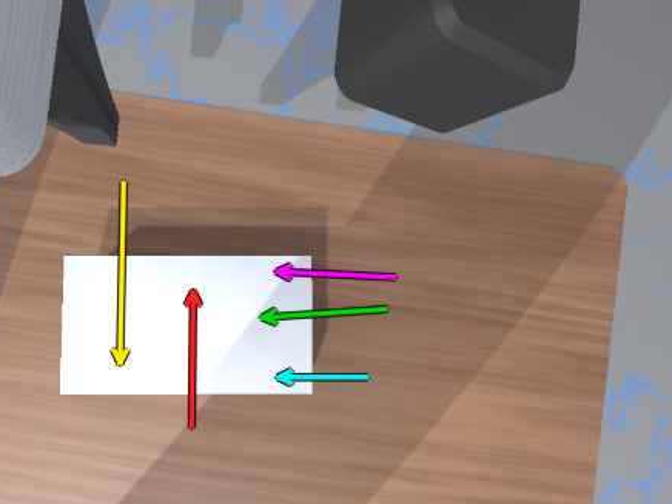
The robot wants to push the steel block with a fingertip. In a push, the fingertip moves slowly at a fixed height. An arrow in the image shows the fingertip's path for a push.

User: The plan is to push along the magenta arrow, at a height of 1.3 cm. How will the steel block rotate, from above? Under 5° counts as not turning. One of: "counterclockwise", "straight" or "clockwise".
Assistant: counterclockwise
